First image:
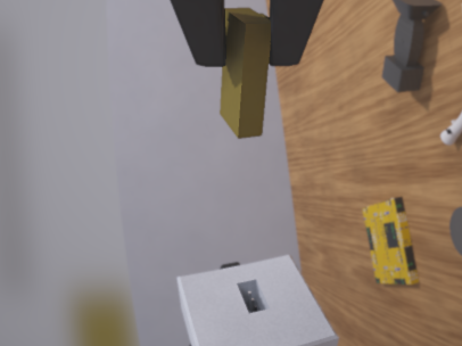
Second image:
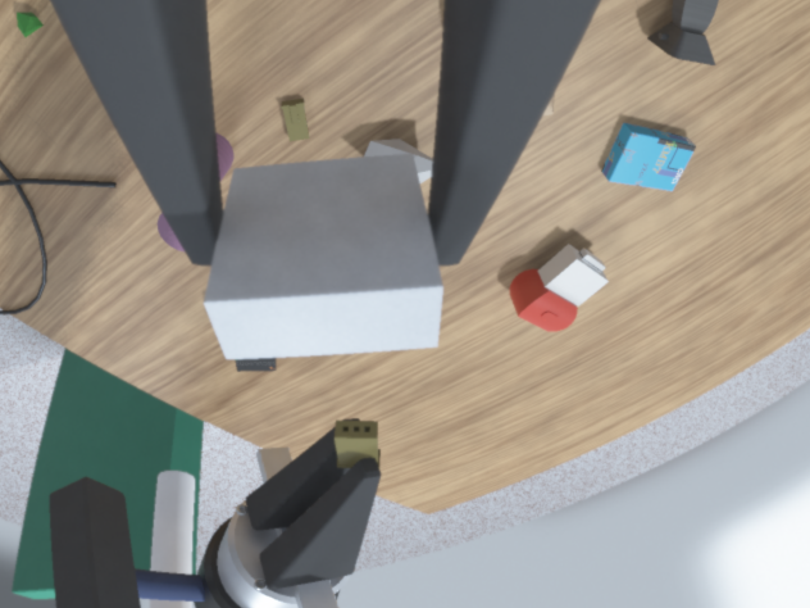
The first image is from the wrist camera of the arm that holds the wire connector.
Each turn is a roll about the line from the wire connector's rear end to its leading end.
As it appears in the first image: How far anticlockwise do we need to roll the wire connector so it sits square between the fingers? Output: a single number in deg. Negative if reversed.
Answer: -21
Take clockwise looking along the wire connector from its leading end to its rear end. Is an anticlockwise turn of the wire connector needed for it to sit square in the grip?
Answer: yes
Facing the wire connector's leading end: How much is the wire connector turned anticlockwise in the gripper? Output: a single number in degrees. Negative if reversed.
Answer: -21
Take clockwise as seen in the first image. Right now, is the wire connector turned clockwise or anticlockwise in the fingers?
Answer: anticlockwise
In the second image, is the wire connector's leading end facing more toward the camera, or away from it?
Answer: toward
